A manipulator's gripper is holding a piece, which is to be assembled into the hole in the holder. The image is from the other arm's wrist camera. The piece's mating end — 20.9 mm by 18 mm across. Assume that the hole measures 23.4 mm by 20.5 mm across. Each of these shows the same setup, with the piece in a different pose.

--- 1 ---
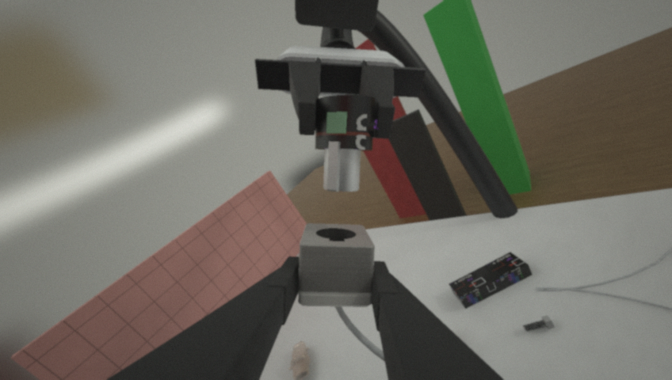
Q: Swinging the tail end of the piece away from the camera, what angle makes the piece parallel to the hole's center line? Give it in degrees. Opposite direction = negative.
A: 0
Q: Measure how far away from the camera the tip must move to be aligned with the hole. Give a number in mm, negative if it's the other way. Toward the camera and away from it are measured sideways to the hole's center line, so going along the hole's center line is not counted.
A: -3.3

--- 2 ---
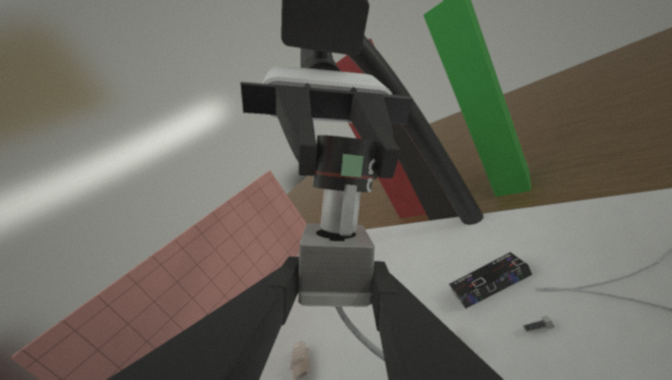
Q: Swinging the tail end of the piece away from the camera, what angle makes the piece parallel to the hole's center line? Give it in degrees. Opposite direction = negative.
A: 0
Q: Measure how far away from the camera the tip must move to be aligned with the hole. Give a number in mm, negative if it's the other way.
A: 1.7

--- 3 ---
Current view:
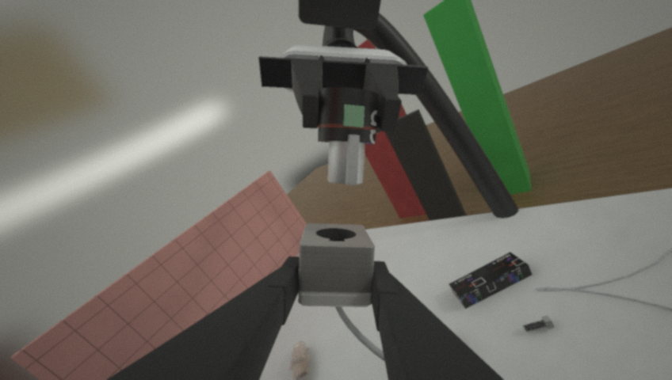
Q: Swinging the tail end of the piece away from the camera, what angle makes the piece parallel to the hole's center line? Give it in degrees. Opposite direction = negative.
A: 1
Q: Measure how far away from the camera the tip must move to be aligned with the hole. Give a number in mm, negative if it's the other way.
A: -5.1

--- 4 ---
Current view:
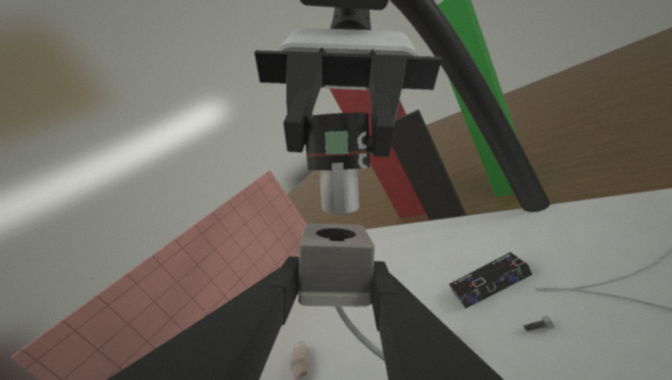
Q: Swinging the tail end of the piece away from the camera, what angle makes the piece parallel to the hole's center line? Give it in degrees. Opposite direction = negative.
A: 4
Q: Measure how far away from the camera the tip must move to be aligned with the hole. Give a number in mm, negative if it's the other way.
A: 3.2

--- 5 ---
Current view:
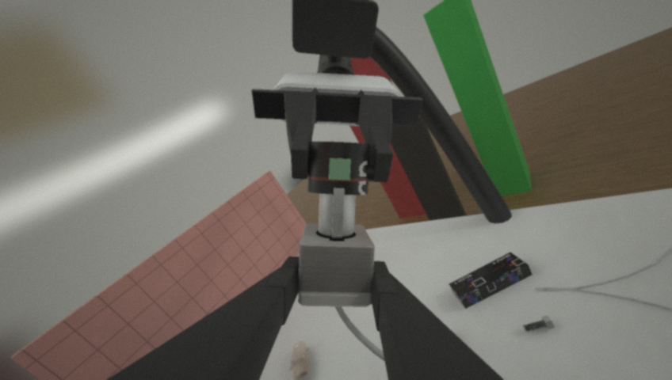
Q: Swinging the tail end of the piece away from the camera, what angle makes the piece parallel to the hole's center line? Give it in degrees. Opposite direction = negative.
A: 0
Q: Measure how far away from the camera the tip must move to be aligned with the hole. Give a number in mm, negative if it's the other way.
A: 0.0
